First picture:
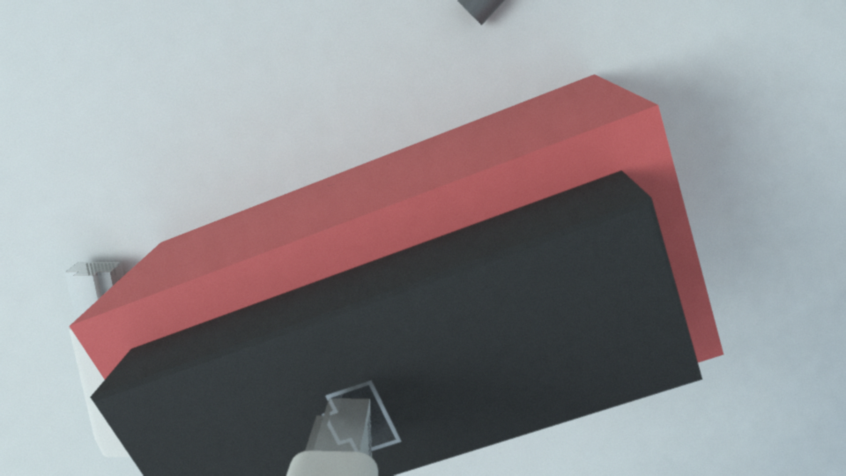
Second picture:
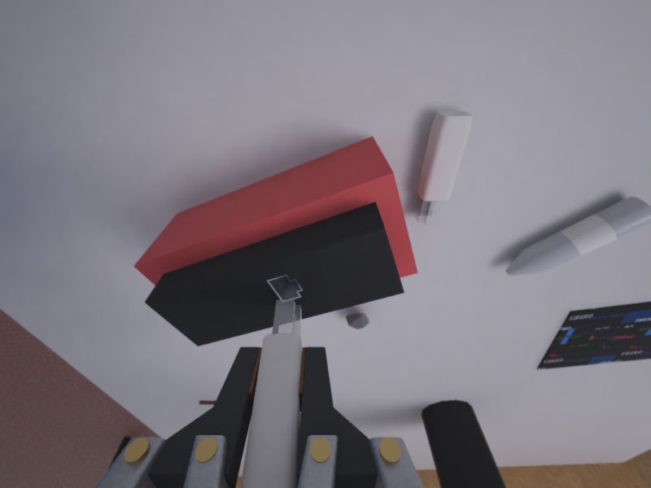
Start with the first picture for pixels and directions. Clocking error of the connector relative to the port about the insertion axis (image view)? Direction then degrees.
CW 22 deg
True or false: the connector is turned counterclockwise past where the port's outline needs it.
False
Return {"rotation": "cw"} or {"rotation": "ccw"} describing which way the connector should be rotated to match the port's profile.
{"rotation": "ccw"}
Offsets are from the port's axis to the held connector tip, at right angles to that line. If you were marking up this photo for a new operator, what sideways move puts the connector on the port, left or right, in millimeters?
Right, 1.9 mm
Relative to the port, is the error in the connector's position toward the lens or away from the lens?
Toward the lens
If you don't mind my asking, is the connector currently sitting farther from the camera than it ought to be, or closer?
closer
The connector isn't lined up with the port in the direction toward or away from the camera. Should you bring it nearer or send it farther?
Farther
